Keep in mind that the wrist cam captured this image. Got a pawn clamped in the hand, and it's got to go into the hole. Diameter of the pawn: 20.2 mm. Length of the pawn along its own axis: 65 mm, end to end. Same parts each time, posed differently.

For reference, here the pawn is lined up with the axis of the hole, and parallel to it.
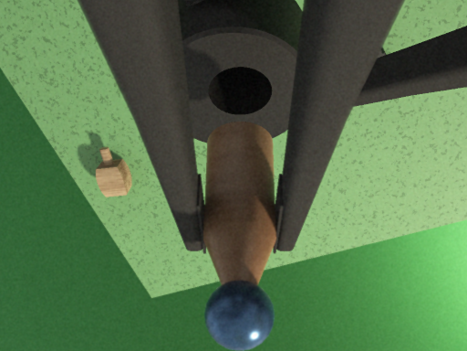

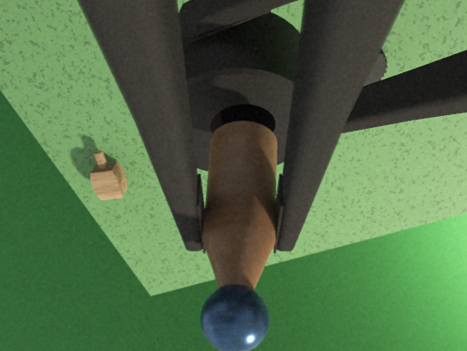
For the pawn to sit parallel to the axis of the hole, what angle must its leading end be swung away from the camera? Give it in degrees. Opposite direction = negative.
0

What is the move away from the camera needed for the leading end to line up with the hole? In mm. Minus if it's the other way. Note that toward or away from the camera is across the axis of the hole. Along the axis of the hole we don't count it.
4.0

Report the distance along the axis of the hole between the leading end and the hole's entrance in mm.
8.8 mm

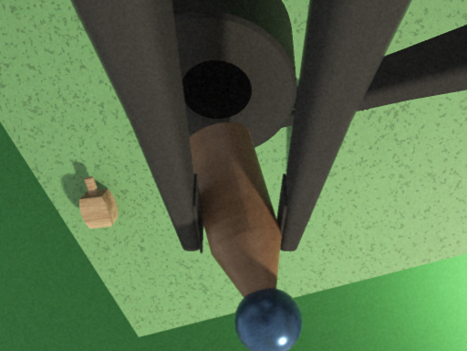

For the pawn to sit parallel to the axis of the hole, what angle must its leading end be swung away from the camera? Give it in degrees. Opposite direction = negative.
13

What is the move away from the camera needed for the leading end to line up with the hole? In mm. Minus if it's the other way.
-9.7

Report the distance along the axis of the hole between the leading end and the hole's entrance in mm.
10.3 mm

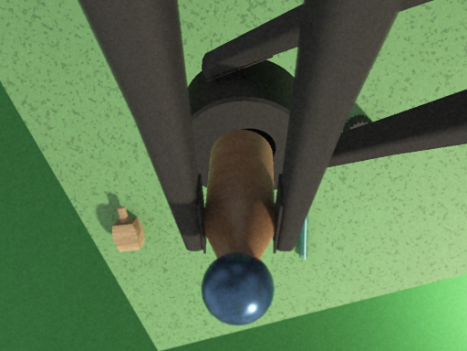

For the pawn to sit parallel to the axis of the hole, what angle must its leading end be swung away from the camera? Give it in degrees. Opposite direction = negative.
-9

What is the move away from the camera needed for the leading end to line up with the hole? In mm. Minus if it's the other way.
20.9

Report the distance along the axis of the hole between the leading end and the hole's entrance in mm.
25.7 mm
